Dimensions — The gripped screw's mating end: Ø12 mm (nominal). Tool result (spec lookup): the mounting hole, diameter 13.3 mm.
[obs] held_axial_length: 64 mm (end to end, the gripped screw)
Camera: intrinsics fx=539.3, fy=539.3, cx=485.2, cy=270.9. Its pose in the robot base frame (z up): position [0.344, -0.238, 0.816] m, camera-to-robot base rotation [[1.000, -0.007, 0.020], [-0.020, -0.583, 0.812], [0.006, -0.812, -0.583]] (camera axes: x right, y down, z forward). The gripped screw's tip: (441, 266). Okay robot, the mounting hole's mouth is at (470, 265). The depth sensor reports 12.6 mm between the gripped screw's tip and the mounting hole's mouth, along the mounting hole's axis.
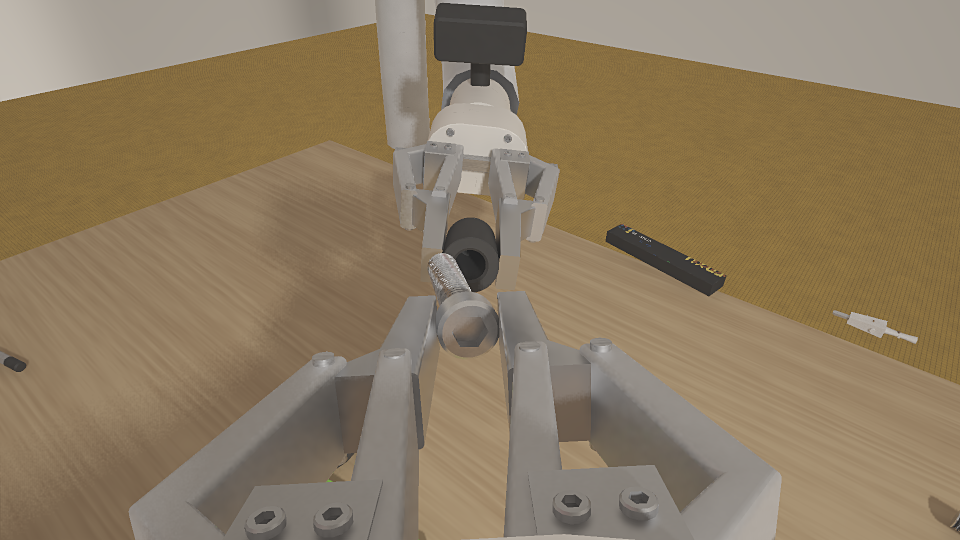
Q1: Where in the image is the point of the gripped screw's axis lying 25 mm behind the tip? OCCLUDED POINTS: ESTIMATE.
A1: (450, 287)

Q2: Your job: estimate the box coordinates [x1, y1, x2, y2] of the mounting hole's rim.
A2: [454, 250, 485, 280]

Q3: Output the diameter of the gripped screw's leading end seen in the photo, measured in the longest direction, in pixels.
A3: 29

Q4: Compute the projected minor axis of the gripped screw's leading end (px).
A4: 27

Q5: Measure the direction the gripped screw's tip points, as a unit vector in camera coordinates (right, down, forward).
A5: [-0.20, -0.30, 0.93]

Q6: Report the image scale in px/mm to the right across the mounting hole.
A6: 2.4

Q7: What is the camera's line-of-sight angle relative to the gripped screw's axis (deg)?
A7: 19

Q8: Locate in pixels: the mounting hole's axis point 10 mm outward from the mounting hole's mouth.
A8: (469, 272)

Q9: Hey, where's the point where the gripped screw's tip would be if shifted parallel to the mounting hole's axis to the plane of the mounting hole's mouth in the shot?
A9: (443, 258)

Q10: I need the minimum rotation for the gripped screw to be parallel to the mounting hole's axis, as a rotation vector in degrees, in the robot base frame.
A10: [-1, -3, -10]

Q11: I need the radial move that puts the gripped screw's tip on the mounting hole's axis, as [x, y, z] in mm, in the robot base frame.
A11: [11.2, -1.1, -3.2]

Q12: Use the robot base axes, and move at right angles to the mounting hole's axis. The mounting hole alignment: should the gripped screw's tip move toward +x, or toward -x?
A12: +x

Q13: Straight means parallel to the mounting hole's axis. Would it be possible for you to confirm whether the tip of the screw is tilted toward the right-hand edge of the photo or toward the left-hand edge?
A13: It is tilted toward the left-hand edge.

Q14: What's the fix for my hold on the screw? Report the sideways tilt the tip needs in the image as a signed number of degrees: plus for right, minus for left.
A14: 11°

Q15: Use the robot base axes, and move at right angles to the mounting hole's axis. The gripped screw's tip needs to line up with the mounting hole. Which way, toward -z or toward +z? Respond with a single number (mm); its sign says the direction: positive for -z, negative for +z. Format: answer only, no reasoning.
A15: 3.2

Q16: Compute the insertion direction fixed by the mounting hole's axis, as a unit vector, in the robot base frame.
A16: [0.00, 0.95, -0.32]

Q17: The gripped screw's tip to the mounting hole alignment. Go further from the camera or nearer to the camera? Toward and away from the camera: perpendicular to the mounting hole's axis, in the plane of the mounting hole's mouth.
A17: further

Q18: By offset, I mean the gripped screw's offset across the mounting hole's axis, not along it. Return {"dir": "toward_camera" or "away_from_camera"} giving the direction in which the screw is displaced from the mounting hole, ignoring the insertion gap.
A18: {"dir": "toward_camera"}
